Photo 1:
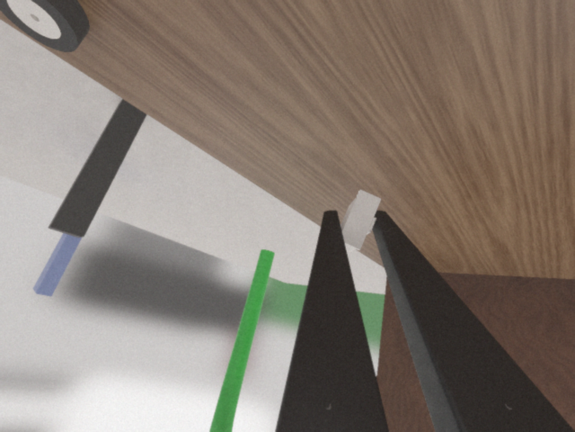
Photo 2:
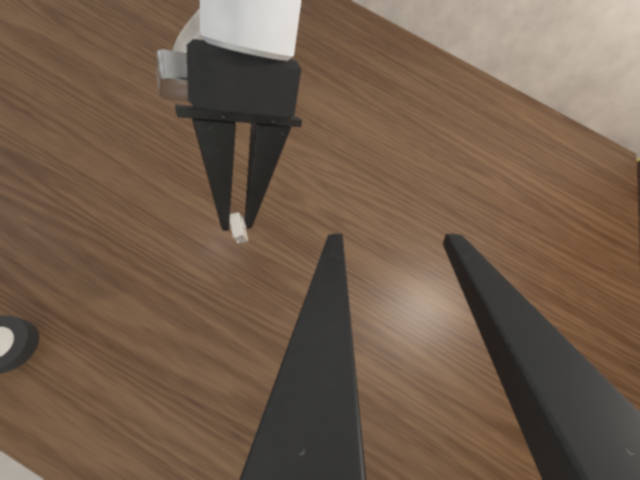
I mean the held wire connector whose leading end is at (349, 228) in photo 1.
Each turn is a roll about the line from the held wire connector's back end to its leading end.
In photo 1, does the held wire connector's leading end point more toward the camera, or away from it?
away
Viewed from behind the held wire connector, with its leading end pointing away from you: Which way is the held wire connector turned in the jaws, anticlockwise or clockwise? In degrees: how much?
clockwise, 25 degrees
